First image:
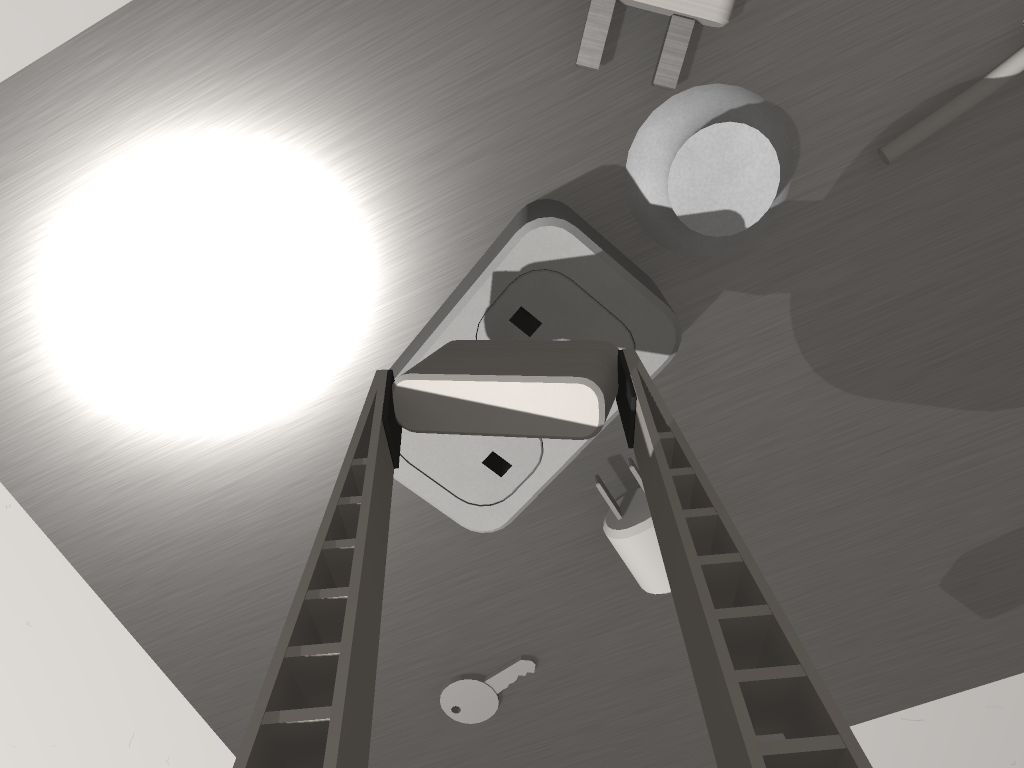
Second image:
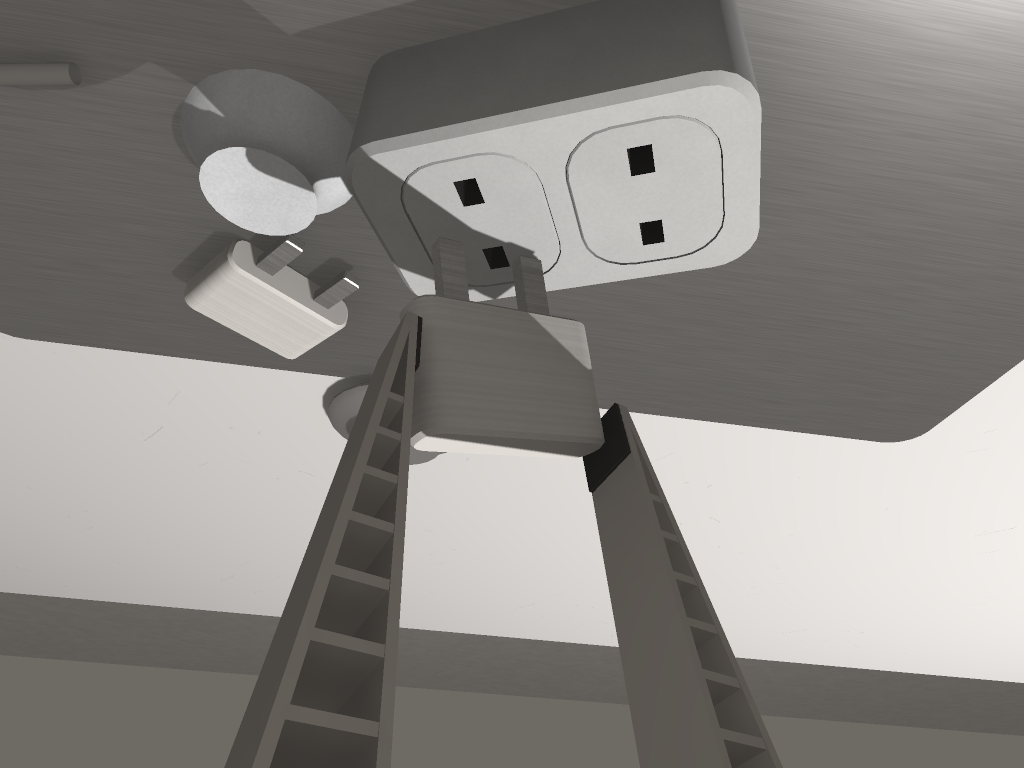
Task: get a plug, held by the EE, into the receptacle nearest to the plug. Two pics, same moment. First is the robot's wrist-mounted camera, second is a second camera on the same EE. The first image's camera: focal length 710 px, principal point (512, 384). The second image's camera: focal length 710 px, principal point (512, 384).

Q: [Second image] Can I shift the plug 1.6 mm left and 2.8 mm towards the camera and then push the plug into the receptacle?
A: Not yet. Tilt the plug's tail end 10.4° left and 10.6° towards the camera, pivoting on its tip. Roll it 44.1° clockwise, as seen from its tail end. Then make that move, and push it straight in.
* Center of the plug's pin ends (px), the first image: (546, 346)
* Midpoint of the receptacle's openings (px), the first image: (555, 346)
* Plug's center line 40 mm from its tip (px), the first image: (505, 393)
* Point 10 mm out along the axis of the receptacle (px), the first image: (557, 358)
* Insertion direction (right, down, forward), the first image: [0.03, -0.38, 0.93]
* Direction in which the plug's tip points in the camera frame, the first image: [0.27, -0.30, 0.91]
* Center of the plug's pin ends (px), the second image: (487, 251)
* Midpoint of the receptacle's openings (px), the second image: (483, 226)
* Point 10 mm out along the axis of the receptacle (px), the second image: (480, 257)
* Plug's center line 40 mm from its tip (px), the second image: (507, 406)
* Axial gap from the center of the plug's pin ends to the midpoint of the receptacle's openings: 5.3 mm
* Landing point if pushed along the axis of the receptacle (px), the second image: (489, 235)
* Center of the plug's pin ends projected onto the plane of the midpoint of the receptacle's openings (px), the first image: (546, 340)
